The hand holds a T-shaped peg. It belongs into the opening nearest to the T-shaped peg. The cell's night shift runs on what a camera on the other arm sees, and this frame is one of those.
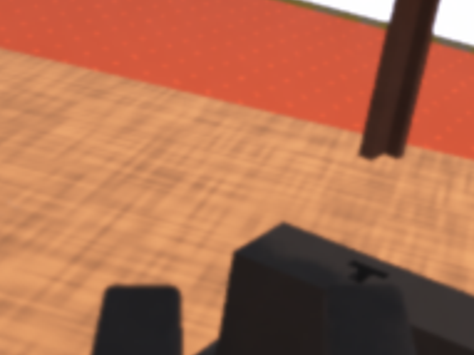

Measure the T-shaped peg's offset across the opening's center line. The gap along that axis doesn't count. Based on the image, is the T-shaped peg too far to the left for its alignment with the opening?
Yes

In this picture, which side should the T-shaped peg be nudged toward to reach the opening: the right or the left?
It should be nudged toward the right.

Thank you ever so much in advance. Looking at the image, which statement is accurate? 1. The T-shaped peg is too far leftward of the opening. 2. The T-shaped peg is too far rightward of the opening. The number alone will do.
1

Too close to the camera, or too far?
Too close.

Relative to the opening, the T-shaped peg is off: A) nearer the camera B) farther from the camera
A
